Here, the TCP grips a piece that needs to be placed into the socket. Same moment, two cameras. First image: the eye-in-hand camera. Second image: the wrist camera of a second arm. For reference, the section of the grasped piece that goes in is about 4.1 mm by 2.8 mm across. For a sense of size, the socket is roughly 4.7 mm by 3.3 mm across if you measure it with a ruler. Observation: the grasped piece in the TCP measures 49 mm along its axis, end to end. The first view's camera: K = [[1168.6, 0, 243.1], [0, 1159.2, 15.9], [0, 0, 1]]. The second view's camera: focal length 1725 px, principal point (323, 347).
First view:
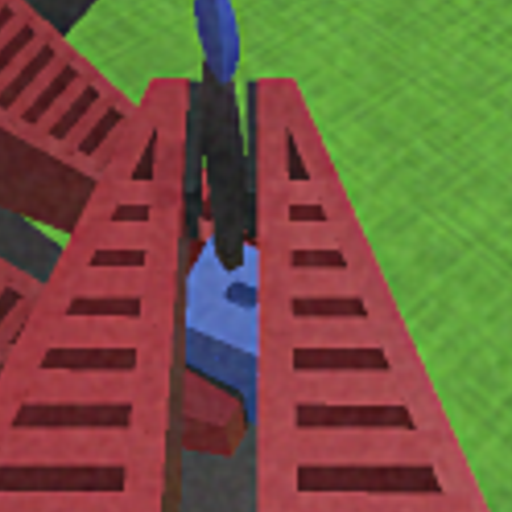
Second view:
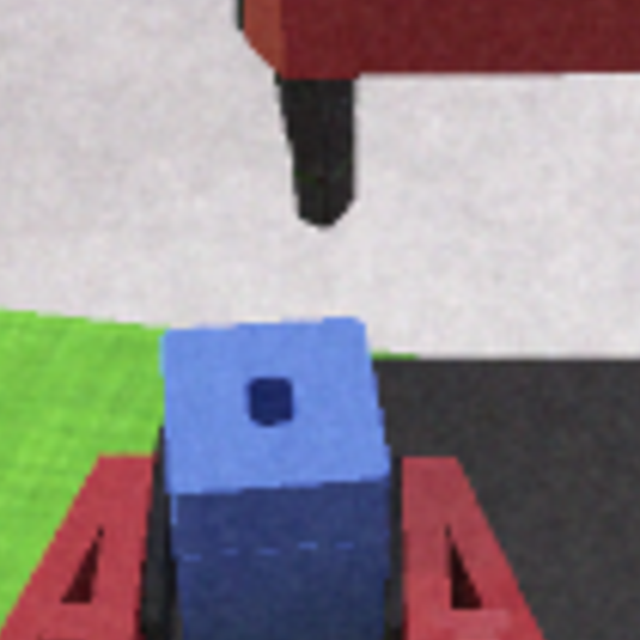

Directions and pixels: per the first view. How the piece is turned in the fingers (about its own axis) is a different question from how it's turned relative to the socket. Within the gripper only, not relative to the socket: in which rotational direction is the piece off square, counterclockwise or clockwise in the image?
Counterclockwise

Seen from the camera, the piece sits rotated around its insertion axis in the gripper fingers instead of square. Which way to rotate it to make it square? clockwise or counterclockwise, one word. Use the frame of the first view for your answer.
clockwise

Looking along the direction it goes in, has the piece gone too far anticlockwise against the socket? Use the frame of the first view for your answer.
No

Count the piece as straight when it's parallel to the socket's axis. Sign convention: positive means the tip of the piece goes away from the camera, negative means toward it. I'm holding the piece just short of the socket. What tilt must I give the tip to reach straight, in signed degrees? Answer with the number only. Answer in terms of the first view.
2.7

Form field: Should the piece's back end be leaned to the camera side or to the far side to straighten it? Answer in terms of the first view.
The back end should be leaned 2.7° to the camera side.

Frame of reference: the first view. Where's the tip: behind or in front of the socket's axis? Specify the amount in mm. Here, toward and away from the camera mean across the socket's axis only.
In front, 3.6 mm

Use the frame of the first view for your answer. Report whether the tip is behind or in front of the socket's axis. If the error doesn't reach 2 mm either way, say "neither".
In front

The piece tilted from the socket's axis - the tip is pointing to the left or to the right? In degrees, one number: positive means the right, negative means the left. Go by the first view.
+0.7
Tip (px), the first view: (228, 257)
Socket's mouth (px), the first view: (242, 294)
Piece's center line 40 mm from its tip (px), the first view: (217, 44)
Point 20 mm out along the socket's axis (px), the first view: (241, 219)
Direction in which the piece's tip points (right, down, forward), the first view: [0.02, 0.69, 0.72]
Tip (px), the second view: (326, 207)
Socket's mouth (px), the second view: (271, 400)
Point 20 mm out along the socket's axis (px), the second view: (263, 170)
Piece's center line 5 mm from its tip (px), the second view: (323, 144)
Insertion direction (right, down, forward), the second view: [0.00, 0.73, 0.68]
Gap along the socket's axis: 16.8 mm
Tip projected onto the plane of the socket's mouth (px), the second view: (327, 396)
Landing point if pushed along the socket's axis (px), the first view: (230, 318)
